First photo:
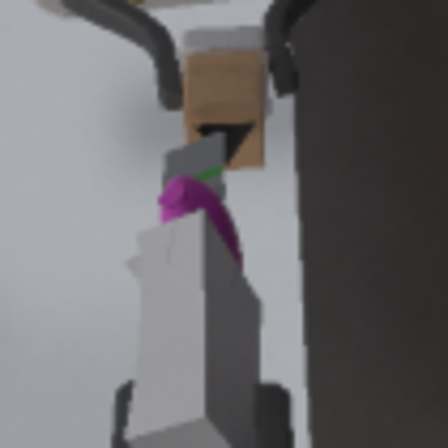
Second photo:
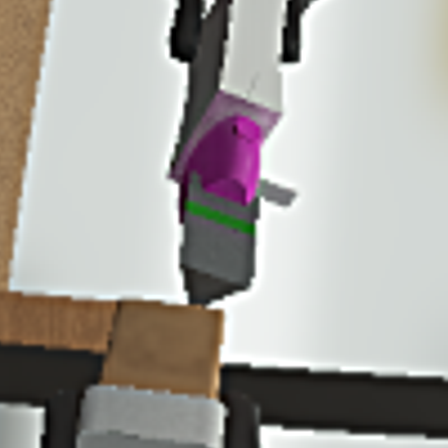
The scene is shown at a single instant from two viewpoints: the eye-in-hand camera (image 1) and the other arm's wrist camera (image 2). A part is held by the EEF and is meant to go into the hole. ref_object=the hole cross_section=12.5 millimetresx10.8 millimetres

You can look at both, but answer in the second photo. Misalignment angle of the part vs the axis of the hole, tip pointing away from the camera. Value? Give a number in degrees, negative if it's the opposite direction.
+3

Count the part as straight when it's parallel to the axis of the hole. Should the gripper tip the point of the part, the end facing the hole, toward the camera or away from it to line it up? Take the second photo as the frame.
Toward the camera

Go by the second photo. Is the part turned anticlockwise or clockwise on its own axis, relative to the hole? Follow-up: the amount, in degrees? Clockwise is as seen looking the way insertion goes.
21 degrees anticlockwise

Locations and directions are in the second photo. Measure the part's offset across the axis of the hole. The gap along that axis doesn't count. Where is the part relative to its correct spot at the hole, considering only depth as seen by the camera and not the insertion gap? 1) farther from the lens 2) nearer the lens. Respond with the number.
2

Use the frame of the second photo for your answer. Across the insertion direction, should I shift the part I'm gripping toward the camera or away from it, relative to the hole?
I should shift it away from the camera.

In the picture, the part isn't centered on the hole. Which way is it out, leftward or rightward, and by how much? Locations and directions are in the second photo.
Rightward, 4.0 mm

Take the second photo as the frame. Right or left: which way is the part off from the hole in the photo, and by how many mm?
Right, 4.0 mm
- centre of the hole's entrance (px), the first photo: (225, 138)
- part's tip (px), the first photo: (201, 154)
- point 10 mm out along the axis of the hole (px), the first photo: (225, 172)
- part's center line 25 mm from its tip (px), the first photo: (201, 246)
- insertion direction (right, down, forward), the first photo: [-0.05, -0.70, 0.71]
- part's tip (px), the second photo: (206, 288)
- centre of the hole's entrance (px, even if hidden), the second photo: (170, 339)
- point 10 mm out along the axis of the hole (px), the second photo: (179, 288)
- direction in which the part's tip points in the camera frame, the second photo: [-0.08, 0.73, -0.68]
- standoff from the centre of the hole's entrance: 8.0 mm
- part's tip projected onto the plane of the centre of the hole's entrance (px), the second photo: (200, 330)
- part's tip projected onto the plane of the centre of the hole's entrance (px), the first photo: (202, 127)

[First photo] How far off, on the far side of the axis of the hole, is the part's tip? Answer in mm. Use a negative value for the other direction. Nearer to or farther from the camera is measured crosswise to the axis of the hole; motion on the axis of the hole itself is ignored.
-2.5
